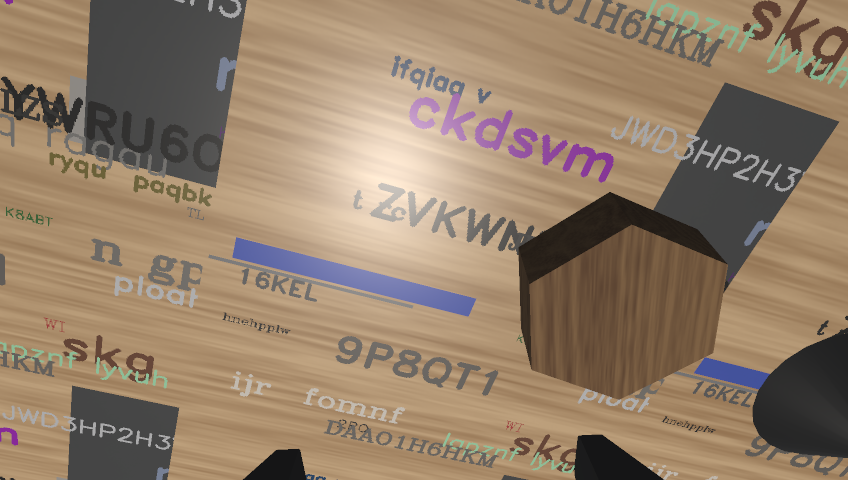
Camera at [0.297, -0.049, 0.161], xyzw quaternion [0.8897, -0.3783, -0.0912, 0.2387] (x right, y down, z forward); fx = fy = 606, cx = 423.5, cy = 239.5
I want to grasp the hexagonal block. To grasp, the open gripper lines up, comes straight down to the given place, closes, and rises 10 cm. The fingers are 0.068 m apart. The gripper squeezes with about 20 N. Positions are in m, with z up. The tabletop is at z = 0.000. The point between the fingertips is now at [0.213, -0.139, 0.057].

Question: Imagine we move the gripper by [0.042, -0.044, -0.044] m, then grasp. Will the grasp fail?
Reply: No.

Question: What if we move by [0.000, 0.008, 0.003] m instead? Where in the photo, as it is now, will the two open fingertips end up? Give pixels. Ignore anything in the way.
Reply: [277, 461] and [559, 447]

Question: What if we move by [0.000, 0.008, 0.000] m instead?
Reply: [278, 450] and [555, 437]

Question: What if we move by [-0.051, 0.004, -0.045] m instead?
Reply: [219, 426] and [419, 417]

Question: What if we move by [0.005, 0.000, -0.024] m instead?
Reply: [327, 387] and [568, 375]

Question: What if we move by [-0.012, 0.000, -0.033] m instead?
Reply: [295, 397] and [518, 386]
